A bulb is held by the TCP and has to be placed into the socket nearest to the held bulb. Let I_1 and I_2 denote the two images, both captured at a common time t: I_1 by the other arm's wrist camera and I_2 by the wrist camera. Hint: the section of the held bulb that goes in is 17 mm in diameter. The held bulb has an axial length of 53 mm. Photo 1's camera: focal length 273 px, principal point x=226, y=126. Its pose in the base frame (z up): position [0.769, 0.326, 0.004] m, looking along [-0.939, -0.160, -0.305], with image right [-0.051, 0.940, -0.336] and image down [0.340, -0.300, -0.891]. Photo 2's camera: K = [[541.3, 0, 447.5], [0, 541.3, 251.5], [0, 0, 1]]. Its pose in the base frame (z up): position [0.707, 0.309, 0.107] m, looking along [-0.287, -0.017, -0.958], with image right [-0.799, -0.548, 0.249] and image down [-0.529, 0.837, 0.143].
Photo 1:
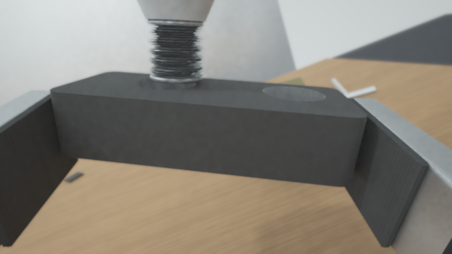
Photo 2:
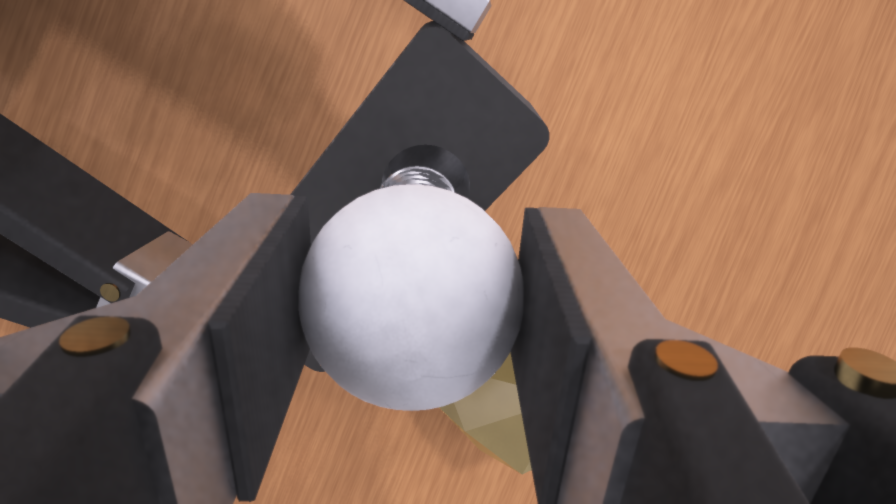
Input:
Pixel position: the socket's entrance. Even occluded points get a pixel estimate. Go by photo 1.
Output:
x=166, y=82
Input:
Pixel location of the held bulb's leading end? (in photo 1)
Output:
x=177, y=79
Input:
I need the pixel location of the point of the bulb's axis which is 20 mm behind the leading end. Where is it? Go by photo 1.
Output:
x=175, y=9
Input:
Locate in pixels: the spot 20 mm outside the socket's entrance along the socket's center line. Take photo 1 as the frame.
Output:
x=164, y=13
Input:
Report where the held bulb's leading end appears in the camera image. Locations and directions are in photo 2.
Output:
x=417, y=203
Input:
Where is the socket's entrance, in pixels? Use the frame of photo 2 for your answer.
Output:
x=425, y=188
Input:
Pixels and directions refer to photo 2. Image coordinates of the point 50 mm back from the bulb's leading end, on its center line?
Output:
x=409, y=351
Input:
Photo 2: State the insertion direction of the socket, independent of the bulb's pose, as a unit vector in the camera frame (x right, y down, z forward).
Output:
[-0.01, -0.45, 0.89]
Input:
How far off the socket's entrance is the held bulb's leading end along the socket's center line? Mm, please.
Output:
1 mm
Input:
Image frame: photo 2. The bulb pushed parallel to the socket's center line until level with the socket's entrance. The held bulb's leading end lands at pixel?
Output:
x=417, y=200
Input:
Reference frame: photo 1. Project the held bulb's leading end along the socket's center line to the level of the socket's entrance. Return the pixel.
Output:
x=177, y=83
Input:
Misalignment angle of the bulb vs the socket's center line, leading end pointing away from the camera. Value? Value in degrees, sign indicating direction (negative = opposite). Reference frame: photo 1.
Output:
-1
